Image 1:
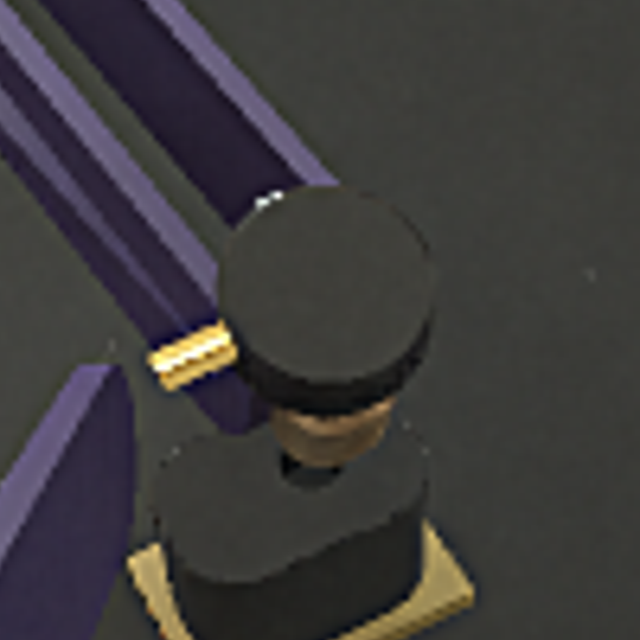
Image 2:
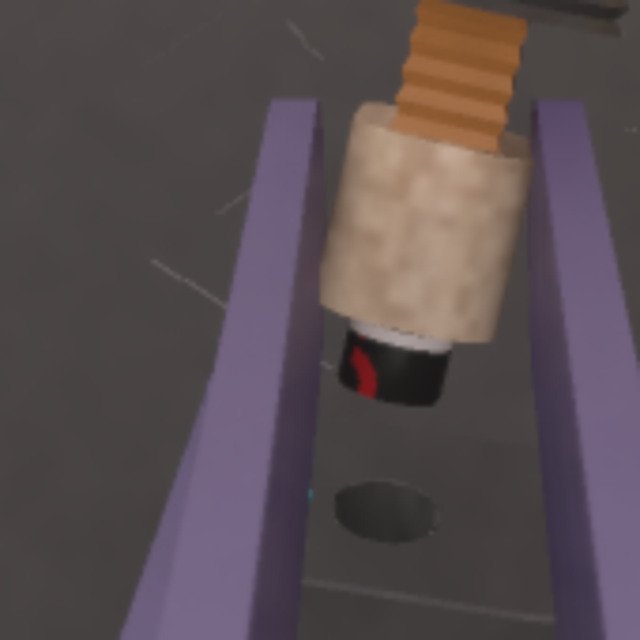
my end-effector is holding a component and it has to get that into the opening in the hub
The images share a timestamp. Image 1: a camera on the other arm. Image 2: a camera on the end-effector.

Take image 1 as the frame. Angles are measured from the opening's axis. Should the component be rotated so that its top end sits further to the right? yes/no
no
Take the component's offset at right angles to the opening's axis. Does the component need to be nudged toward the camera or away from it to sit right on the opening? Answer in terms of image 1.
Toward it
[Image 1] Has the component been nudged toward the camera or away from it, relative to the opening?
Away from it
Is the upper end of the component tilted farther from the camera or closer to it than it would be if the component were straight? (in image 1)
closer
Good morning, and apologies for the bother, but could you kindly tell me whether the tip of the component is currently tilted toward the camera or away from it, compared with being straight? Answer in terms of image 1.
Away
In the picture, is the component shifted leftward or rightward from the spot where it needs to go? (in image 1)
It's shifted rightward.
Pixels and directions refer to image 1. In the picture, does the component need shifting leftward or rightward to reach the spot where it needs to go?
It needs shifting leftward.
